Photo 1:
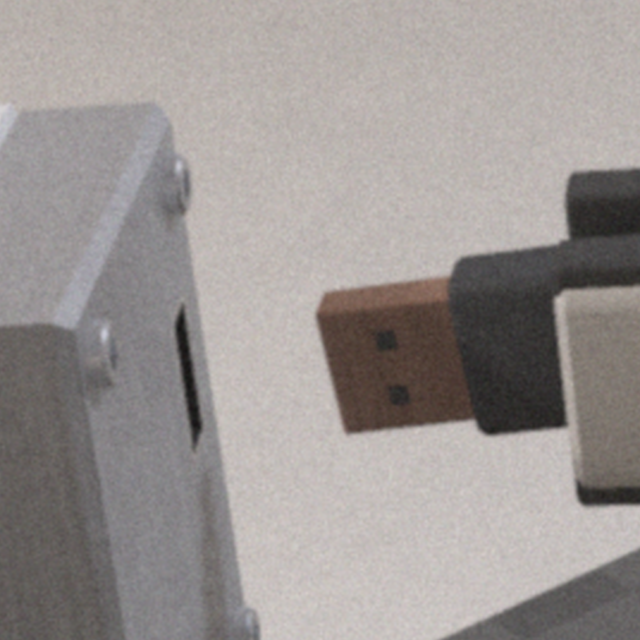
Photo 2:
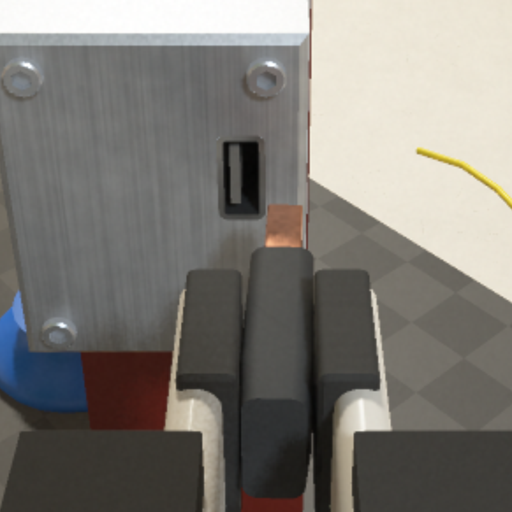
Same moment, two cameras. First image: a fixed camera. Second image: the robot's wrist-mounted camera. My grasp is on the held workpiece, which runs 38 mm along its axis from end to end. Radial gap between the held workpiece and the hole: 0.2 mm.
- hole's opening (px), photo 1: [187, 377]
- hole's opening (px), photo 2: [241, 178]
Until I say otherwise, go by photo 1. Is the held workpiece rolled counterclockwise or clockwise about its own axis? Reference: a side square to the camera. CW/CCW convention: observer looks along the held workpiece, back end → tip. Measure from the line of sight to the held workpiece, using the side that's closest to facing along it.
counterclockwise
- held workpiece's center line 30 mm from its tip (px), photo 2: [276, 395]
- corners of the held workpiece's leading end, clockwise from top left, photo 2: [267, 203], [302, 204], [301, 281], [267, 281]
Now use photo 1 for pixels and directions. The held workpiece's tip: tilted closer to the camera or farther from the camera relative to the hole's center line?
farther
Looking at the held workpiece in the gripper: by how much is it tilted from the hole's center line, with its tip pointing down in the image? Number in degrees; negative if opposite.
+4
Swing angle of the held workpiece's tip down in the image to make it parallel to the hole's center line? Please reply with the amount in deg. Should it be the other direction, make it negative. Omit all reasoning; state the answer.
-4
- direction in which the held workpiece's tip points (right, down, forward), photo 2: [0.03, -0.44, 0.89]
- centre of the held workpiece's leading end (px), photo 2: [285, 243]
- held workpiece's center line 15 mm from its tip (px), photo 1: [502, 343]
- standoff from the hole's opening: 11.6 mm
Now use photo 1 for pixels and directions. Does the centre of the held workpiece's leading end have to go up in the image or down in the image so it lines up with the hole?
down
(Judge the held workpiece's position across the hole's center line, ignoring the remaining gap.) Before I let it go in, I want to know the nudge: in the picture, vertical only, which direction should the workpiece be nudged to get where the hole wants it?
Down
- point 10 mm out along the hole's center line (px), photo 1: [302, 372]
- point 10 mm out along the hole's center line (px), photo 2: [239, 222]
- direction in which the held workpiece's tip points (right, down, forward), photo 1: [-0.94, 0.14, 0.31]
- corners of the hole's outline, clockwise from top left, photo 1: [182, 299], [202, 427], [193, 455], [172, 325]
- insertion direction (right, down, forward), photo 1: [-0.97, 0.06, 0.24]
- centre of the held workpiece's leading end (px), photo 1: [333, 363]
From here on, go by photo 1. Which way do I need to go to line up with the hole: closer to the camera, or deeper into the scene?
Closer to the camera.
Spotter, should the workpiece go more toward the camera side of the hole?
Yes
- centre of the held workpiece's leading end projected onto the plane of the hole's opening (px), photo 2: [284, 192]
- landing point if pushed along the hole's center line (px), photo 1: [203, 369]
